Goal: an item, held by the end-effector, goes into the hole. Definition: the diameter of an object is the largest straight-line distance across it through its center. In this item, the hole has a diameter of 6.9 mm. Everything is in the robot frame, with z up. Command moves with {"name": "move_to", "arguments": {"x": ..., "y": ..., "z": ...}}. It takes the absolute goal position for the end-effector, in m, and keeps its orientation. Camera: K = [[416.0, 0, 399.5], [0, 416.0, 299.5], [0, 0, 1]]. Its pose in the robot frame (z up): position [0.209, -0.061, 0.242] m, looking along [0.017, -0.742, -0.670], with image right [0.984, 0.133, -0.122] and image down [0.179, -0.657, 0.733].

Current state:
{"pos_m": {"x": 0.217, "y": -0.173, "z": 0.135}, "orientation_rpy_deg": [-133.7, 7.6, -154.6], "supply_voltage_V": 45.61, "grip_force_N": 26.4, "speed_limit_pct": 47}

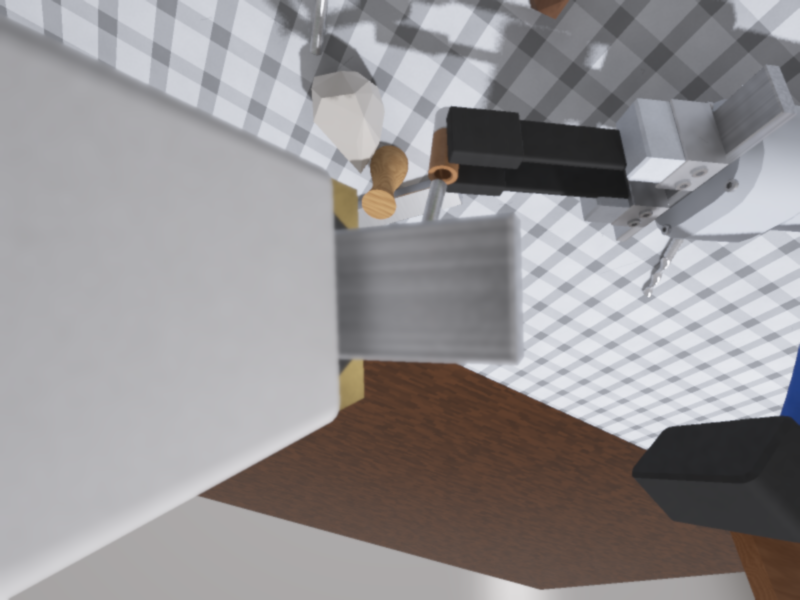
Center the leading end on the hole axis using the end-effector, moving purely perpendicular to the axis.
{"name": "move_to", "arguments": {"x": 0.218, "y": -0.171, "z": 0.136}}
